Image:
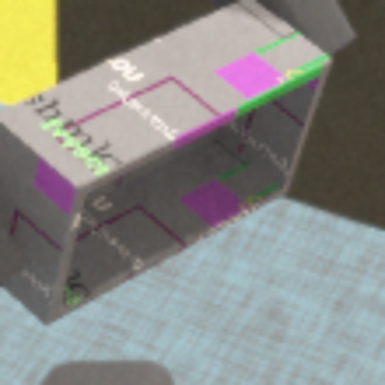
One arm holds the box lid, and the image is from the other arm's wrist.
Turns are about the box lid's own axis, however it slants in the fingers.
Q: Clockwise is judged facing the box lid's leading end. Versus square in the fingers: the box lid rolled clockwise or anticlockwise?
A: clockwise

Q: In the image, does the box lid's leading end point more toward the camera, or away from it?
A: toward
